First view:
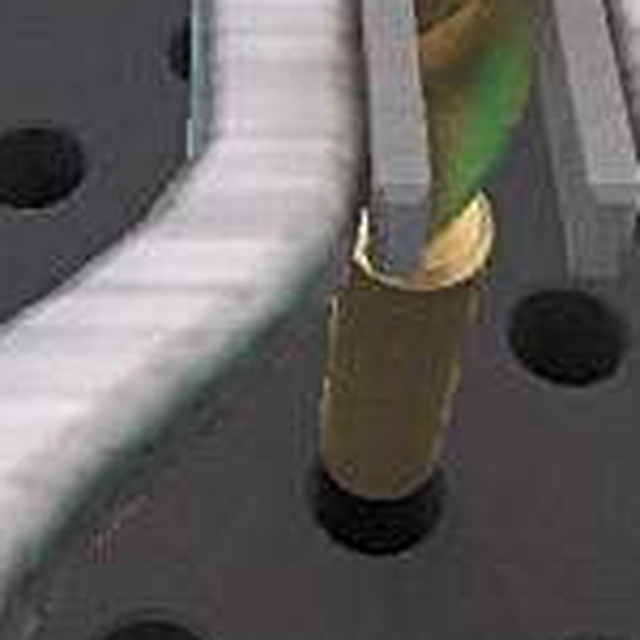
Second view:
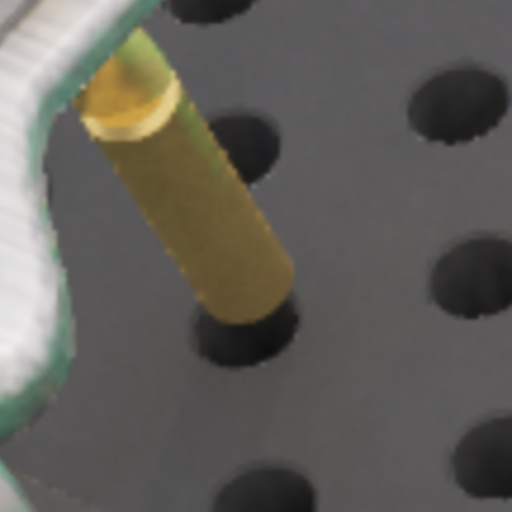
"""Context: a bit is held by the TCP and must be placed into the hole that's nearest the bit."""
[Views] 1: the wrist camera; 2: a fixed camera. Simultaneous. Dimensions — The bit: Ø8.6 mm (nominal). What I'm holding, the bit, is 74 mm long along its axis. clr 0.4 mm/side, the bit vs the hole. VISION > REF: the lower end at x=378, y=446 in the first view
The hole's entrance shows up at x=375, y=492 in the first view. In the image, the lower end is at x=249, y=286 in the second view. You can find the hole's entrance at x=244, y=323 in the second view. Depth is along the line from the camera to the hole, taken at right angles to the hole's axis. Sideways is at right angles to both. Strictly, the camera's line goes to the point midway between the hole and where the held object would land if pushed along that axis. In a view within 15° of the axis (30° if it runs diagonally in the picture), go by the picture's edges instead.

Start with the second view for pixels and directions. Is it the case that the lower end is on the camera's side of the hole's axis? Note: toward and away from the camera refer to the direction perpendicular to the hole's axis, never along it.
no
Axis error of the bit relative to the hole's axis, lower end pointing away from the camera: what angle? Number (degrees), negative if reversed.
6
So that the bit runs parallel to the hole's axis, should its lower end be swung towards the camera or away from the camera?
towards
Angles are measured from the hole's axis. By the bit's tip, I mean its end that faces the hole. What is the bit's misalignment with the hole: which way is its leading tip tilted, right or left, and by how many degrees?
Right, 7 degrees
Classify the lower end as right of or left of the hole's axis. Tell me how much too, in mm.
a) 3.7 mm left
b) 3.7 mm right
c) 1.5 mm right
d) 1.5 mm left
c
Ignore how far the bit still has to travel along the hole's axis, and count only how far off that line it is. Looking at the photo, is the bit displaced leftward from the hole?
No
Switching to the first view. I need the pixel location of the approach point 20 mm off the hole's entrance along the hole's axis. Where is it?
x=391, y=329
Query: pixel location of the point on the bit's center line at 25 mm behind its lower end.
x=406, y=282
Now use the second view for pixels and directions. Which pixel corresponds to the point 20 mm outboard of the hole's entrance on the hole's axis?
x=192, y=181
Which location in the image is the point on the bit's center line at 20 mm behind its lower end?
x=176, y=172
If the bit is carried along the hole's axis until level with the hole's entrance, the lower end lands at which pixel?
x=257, y=309
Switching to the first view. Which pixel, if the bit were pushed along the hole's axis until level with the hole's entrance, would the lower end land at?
x=376, y=470
